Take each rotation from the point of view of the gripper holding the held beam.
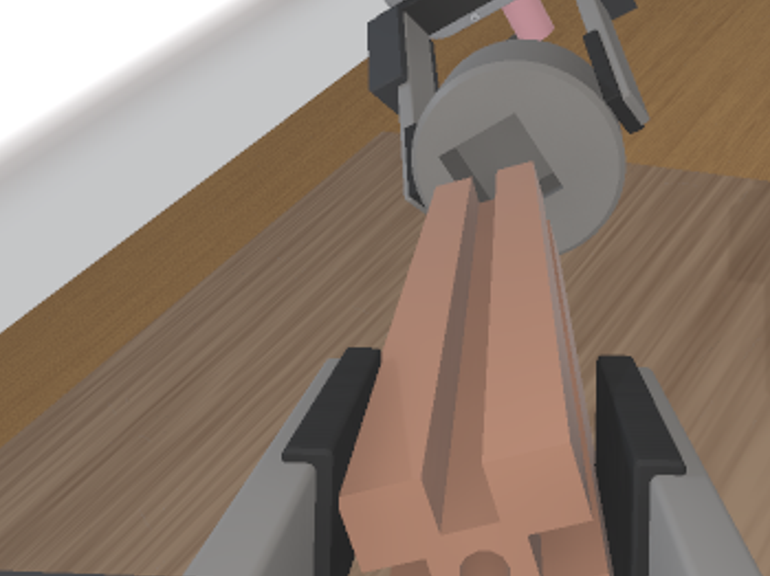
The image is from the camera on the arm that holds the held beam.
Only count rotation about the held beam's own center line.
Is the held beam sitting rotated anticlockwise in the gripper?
yes
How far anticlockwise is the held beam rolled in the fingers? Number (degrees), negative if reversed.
17
